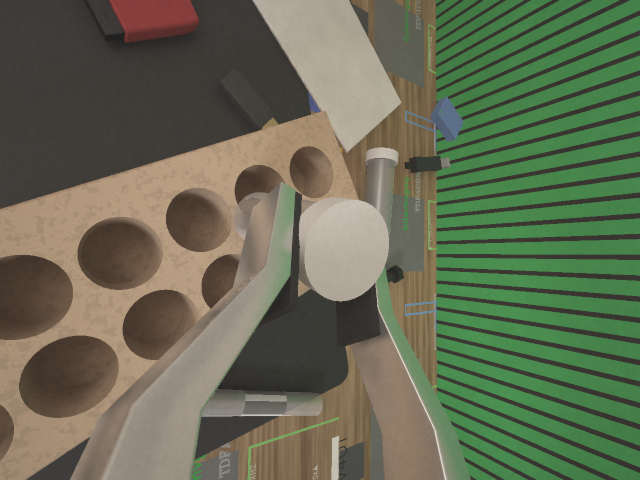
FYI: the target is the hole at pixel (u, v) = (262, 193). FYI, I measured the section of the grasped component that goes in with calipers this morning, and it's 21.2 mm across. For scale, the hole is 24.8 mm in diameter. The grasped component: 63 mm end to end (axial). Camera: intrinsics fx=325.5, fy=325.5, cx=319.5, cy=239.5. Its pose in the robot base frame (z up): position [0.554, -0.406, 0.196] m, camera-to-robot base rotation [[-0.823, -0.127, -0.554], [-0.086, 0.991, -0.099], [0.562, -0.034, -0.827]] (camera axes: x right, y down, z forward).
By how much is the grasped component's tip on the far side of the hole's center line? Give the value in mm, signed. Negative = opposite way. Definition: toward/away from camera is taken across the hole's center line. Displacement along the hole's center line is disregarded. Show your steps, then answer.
Tip at (258, 218), hole at (262, 193)
Gap along the axis ≈ 5.0 mm
Pushed straight in, it lands at (254, 219)
Its miss has a component of 16.0 px towards the camera
Scale that way ≈ 2.16 px/mm
Offset = 16.0 / 2.16 = 7.4 mm
Answer: -7.4
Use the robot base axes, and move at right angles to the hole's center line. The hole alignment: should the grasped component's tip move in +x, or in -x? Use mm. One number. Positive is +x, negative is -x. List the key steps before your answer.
Move down in the image ≈ -9.4 mm, along [-0.43, 0.90, 0.00]
Move away from the camera ≈ 7.4 mm, along [-0.90, -0.43, 0.00]
x: -9.4 × -0.43 + 7.4 × -0.9 = -2.6 mm
Answer: -2.6
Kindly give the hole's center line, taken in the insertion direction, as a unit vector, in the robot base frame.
[0.00, 0.00, -1.00]
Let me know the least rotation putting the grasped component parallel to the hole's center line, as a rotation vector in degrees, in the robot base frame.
[13, -1, 0]
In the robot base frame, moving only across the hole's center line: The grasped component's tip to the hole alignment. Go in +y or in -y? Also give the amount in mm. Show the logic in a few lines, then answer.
Move down in the image ≈ -9.4 mm, along [-0.43, 0.90, 0.00]
Move away from the camera ≈ 7.4 mm, along [-0.90, -0.43, 0.00]
y: -9.4 × 0.9 + 7.4 × -0.43 = -11.6 mm
Answer: -y, 11.6 mm
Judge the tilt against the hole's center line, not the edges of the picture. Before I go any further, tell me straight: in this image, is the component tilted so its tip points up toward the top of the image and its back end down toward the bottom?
Yes
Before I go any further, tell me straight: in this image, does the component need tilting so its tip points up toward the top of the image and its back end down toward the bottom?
No
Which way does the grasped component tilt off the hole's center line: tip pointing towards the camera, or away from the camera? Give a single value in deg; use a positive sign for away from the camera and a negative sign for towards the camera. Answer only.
7
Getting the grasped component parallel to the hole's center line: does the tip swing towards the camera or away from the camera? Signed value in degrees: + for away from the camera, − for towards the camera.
-7
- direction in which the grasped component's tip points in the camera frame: [-0.51, -0.19, 0.84]
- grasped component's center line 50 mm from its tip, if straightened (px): (331, 202)
